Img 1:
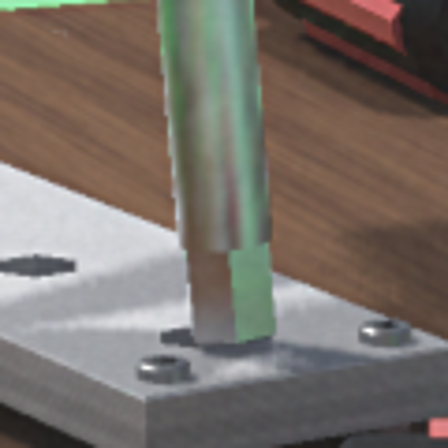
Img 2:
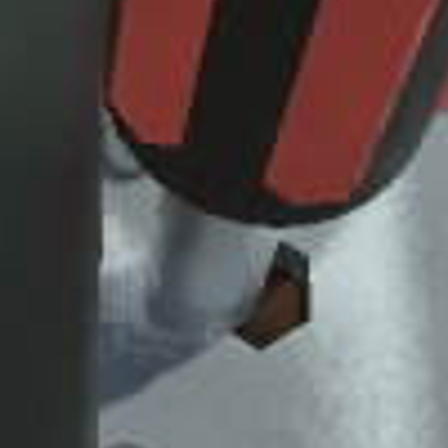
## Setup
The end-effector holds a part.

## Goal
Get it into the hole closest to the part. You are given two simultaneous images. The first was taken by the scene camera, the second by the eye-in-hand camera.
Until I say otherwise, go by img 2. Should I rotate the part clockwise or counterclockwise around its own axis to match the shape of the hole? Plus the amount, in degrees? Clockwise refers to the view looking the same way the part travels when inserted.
2 deg clockwise
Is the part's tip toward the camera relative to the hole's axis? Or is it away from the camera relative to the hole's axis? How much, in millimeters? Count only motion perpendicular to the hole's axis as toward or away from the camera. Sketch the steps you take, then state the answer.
Img 2: tip at (198, 290), hole at (258, 287)
Img 1: tip at (234, 337), hole at (203, 337)
Let g be the gap along the axis, d the offset away from img 2's camera, and s the offset to the right in img 2
s ≈ -4.8 mm
In img 2 it looks -1.3 mm out along the axis: 0.26 g + 0.96 d + 0.05 s = -1.3
In img 1 it looks -0.1 mm out along the axis: 0.97 g - 0.1 d + 0.24 s = -0.1
Solving: g = 0.9 mm, d = -1.4 mm
So: 1.4 mm toward
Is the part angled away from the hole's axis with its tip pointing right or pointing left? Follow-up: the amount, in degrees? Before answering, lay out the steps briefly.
Tip at (198, 290)
30 mm back along its center line: (239, 147)
If it were straight, that would be at (209, 171)
The difference has a component of 26.4 px right
At about 14.21 px/mm, that's 26.4 / 14.21 = 1.9 mm
Its rear end leans asin(1.9 / 30) = 4° that way, so its tip points left
So: 4 deg left
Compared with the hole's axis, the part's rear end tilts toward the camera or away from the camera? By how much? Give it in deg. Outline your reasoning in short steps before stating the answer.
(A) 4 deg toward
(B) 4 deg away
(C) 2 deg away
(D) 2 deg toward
If it were straight, the part would be seen about 15° from end-on
It's seen about 19° from end-on
Its rear end leans 19 - 15 = 4° away from the camera, so its tip points toward the camera
So: B
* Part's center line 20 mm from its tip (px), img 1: (217, 143)
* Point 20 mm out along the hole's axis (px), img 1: (203, 145)
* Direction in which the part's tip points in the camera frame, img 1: [0.08, 0.97, 0.22]
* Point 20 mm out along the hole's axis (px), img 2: (271, 212)
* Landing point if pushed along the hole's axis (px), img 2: (198, 293)
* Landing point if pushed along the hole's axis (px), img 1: (234, 347)
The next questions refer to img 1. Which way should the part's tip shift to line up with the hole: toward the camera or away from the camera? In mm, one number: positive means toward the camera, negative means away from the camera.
-3.9
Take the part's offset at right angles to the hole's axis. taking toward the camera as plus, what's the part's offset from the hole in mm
+3.9 mm
